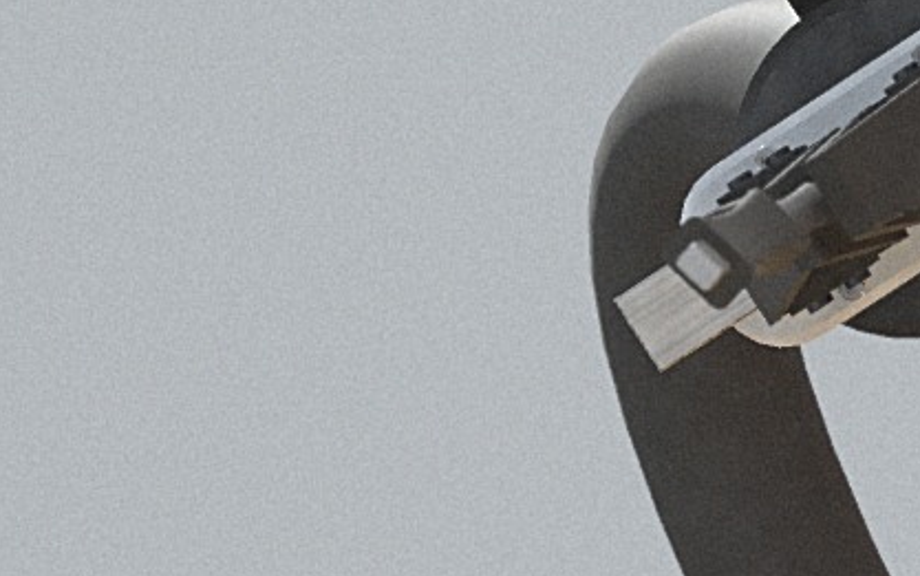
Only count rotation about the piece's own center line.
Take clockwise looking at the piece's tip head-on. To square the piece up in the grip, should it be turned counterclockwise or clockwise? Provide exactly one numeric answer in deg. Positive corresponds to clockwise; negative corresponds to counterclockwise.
14
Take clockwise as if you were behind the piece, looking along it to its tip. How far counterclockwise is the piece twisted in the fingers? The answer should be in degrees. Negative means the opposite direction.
-14
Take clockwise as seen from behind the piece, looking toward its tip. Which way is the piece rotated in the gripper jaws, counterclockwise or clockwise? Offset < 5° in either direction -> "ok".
Clockwise
